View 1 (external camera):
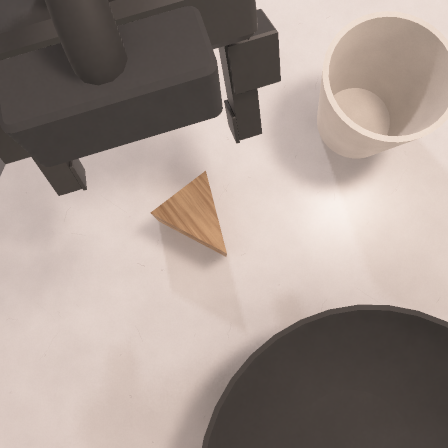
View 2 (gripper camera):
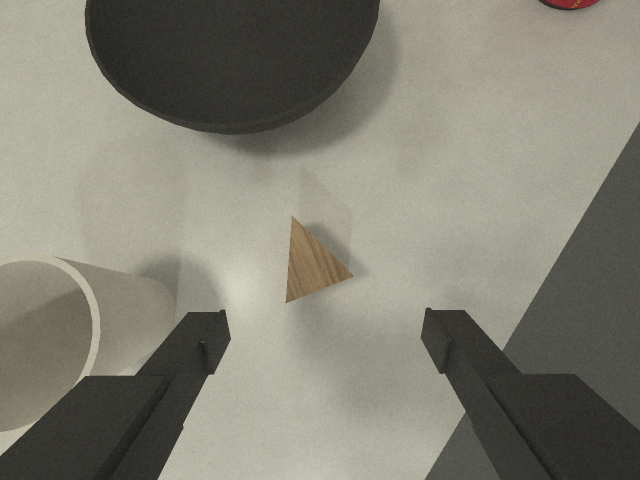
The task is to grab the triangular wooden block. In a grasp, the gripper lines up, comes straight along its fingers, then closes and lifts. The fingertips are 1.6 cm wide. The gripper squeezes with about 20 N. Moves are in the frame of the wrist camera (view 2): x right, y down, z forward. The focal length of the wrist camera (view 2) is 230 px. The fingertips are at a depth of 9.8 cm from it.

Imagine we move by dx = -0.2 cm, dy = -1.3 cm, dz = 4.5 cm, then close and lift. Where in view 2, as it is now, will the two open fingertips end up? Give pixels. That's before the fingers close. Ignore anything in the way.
[253, 277] and [386, 276]

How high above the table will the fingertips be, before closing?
3.0 cm

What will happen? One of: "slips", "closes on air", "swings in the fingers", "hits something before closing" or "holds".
holds

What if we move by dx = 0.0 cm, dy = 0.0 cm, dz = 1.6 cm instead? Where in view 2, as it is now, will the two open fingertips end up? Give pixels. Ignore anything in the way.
[241, 312] and [408, 311]

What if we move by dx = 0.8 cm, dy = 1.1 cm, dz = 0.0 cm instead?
[247, 349] and [441, 348]

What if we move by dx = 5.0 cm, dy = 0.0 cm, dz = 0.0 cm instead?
[344, 324] and [540, 322]

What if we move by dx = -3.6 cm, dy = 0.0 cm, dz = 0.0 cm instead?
[145, 324] and [338, 322]

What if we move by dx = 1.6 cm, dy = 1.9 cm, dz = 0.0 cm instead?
[265, 367] and [460, 366]

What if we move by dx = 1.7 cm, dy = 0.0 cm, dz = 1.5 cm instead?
[273, 313] and [443, 312]

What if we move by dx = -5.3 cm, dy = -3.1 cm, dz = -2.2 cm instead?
[46, 254] and [292, 251]

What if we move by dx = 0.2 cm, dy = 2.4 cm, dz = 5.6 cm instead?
[265, 329] and [389, 328]
